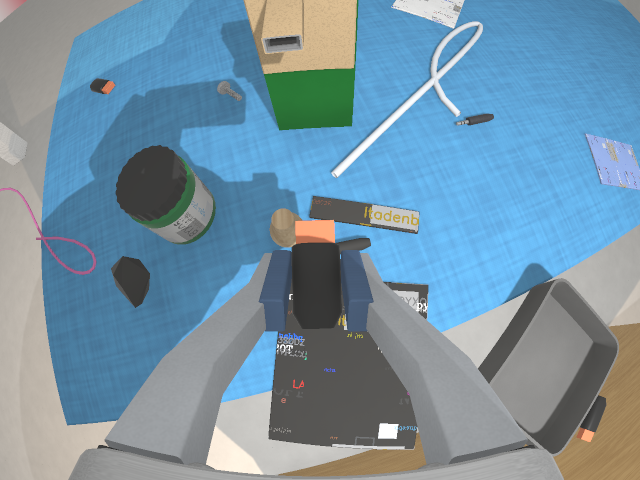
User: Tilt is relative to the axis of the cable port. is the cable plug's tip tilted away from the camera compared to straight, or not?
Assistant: no
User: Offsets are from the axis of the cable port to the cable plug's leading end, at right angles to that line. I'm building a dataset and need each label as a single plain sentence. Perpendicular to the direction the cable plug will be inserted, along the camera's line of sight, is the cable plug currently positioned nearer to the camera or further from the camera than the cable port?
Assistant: It is positioned further from the camera.
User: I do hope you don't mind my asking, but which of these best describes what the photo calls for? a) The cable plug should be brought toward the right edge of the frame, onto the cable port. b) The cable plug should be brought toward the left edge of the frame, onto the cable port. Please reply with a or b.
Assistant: b
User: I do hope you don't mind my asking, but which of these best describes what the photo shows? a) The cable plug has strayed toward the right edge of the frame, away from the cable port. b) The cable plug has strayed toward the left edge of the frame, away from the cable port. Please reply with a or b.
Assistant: a
